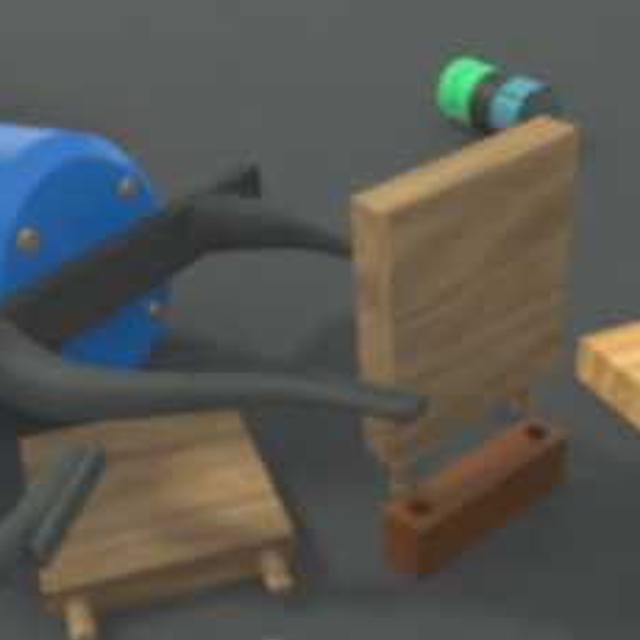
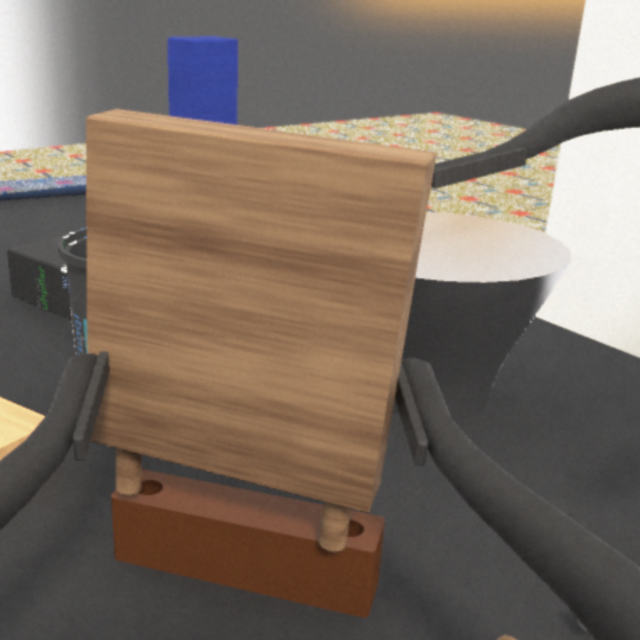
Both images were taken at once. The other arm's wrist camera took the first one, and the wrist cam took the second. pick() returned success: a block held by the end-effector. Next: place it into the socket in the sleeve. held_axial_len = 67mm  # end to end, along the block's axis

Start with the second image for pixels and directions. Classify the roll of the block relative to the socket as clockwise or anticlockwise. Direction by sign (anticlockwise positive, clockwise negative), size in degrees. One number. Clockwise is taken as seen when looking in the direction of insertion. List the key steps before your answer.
Across its leading end, its midline runs from (117, 487) to (344, 549)
Matched to the socket, that would run from (116, 488) to (345, 547)
So it's rolled about 1° clockwise
Answer: -1
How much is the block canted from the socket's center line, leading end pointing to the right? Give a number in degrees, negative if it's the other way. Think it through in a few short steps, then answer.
Leading end at (226, 517)
50 mm back along its center line: (247, 247)
If it were straight, that would be at (229, 246)
The difference has a component of 18.6 px to the right
At about 6.51 px/mm, that's 18.6 / 6.51 = 2.9 mm
Its upper end leans asin(2.9 / 50) = 3° that way, so its leading end points to the left
Answer: -3
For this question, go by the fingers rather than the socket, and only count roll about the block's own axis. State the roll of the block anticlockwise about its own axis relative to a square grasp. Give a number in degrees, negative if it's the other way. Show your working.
Across its leading end, its midline runs from (117, 487) to (344, 549)
Square in the fingers, that would run from (105, 509) to (347, 524)
So it's rolled about 20° clockwise
Answer: -20
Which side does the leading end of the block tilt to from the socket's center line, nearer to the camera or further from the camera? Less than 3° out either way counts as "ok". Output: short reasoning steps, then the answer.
If it were straight, the block would be seen about 55° from end-on
It's seen about 55° from end-on
Its upper end leans 55 - 55 = 0°
Answer: ok
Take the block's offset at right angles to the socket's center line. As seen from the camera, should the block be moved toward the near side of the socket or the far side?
far
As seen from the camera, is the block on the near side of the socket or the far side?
near
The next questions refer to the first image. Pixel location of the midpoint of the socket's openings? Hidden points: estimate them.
(480, 468)
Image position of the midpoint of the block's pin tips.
(465, 449)
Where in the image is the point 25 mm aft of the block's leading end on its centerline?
(467, 355)
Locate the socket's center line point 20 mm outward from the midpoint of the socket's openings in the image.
(485, 392)
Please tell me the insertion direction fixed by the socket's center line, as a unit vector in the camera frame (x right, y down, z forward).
[-0.01, 0.79, 0.61]
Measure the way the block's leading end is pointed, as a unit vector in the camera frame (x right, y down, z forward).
[0.02, 0.76, 0.65]
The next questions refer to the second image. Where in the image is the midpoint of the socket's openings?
(245, 507)
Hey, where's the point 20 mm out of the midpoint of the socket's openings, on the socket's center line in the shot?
(247, 411)
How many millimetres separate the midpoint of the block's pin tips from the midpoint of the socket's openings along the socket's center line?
1.3 mm
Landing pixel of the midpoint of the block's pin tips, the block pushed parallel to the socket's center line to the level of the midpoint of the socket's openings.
(226, 522)
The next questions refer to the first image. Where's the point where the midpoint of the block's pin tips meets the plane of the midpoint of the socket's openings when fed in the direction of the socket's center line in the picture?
(465, 454)
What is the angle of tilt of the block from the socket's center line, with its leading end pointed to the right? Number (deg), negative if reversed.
1
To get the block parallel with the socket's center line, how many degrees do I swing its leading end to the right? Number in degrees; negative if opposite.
-1
